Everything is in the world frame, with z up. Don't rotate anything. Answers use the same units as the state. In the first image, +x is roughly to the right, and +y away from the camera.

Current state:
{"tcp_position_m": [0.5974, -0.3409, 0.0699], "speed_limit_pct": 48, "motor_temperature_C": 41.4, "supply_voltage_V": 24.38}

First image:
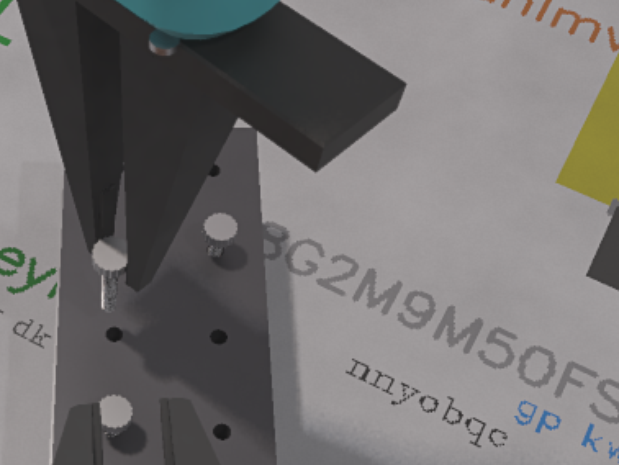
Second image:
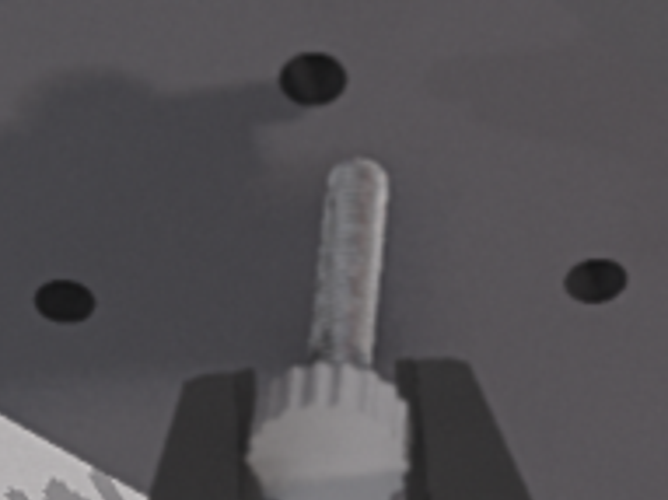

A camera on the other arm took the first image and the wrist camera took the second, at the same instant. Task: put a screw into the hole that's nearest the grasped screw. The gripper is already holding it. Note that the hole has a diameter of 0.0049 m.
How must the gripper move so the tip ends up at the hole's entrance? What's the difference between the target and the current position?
[0.0020, -0.0025, -0.0106]
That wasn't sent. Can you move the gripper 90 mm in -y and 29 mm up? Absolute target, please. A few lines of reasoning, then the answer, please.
Now at [0.5974, -0.3409, 0.0699]
Move by [0.0000, -0.0900, 0.0290]
x: 0.5974 + 0.0000 = 0.5974
y: -0.3409 - 0.0900 = -0.4309
z: 0.0699 + 0.0290 = 0.0989
=> [0.5974, -0.4309, 0.0989]
